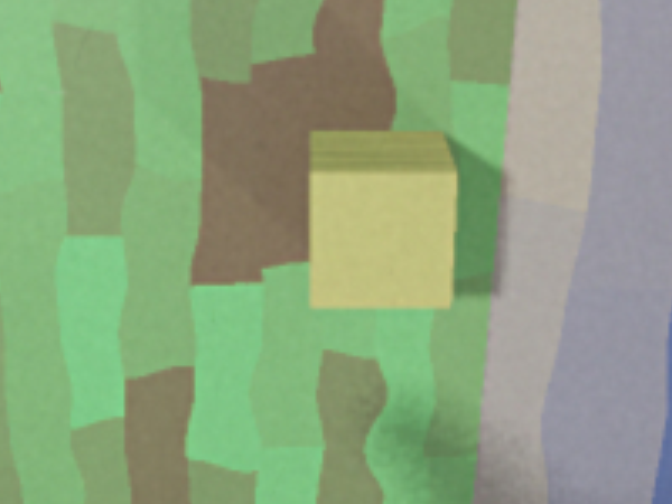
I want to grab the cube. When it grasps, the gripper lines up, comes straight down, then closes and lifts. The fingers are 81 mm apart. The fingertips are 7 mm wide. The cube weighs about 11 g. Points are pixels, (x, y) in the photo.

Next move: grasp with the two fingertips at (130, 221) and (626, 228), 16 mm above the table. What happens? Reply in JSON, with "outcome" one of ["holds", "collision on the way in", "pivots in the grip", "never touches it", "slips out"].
{"outcome": "holds"}
